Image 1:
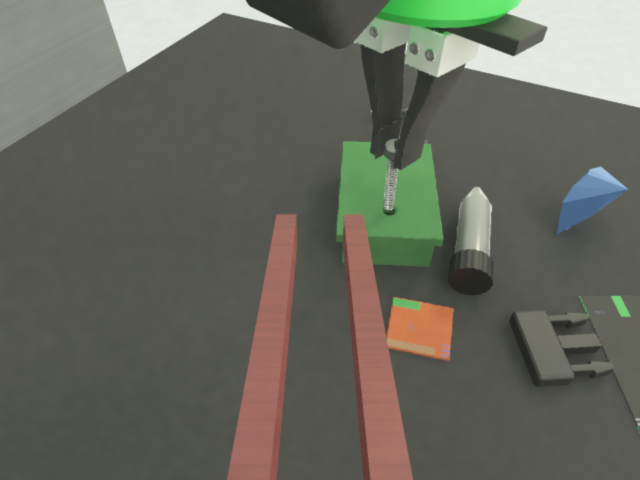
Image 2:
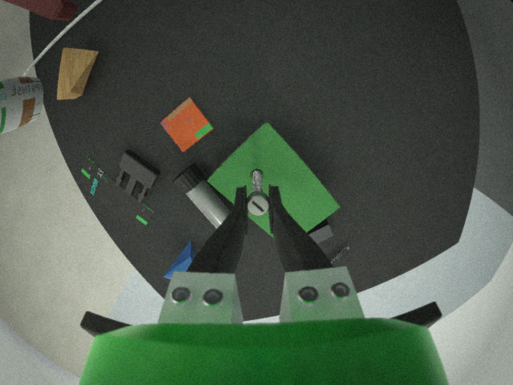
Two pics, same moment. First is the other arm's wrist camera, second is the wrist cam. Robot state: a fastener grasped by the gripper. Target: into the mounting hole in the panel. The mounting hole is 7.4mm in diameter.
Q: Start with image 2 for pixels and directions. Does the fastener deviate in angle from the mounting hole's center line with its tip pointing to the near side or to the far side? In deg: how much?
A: 0°
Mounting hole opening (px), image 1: (389, 209)
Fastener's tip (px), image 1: (388, 207)
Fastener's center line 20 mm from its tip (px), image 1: (391, 180)
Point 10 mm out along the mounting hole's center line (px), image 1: (390, 197)
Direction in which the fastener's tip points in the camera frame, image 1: [0.02, 0.68, 0.73]
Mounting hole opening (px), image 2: (257, 174)
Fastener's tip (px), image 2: (257, 174)
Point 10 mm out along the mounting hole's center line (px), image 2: (257, 179)
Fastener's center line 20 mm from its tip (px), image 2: (257, 186)
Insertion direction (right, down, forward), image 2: [0.00, -0.47, 0.88]
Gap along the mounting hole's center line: 3 mm
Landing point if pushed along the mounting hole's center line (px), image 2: (257, 172)
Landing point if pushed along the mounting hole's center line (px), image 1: (387, 211)
